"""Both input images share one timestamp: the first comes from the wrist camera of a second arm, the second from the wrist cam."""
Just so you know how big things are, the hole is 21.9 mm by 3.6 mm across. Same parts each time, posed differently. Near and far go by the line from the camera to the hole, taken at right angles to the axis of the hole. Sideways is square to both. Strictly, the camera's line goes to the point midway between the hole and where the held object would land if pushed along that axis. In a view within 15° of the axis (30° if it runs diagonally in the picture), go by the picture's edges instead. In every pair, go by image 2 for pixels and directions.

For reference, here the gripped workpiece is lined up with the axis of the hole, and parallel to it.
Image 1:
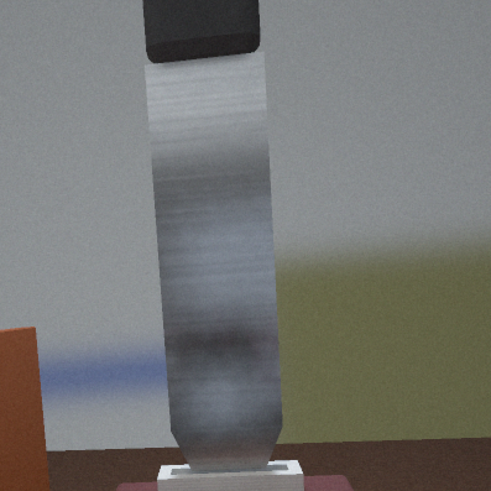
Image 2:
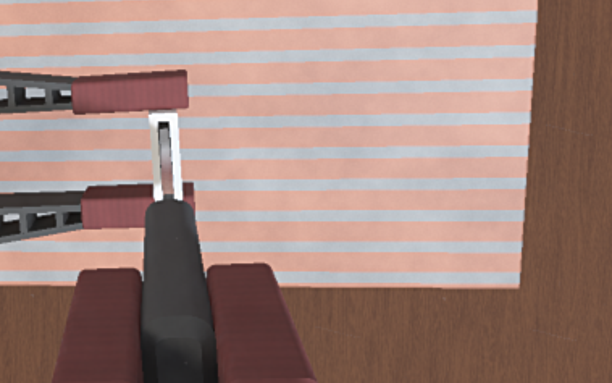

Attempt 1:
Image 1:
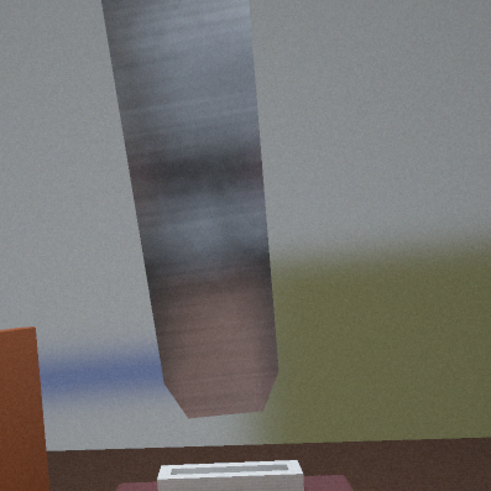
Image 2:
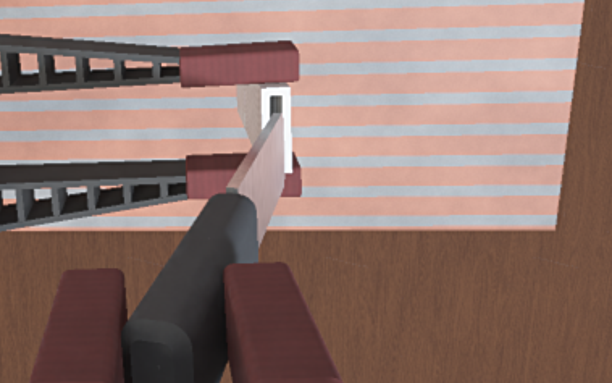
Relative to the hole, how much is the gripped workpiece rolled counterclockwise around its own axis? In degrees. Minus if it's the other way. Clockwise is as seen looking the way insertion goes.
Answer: 0
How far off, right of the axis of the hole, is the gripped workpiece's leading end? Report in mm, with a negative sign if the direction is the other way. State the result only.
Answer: -0.1
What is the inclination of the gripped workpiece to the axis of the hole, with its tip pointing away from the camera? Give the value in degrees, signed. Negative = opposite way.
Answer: 10
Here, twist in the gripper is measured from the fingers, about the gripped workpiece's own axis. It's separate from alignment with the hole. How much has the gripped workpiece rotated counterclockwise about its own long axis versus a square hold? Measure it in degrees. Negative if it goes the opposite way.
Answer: 0
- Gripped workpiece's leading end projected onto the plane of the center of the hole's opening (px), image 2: [276, 131]
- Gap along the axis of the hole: 10.8 mm

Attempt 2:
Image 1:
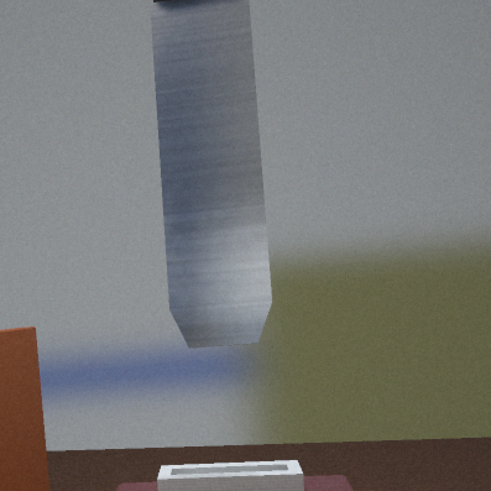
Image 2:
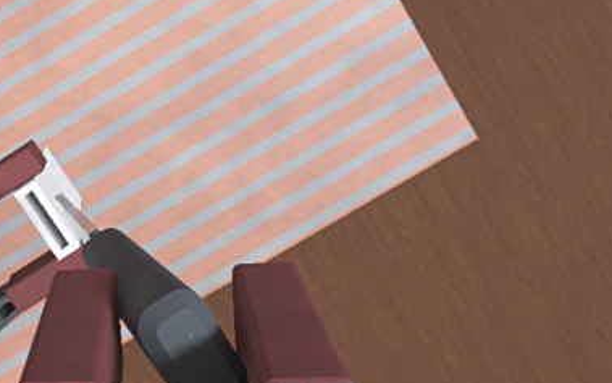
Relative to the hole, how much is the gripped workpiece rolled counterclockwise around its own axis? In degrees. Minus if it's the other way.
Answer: -2
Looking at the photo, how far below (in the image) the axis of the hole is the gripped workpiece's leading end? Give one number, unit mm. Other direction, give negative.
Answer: -5.7
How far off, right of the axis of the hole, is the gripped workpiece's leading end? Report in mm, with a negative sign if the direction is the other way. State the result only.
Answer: 9.0
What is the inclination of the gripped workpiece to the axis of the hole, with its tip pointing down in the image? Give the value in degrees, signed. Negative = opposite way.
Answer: 6
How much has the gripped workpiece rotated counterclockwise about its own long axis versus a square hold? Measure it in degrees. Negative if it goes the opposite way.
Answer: 29
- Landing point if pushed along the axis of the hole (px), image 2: [74, 203]
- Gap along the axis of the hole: 22.3 mm
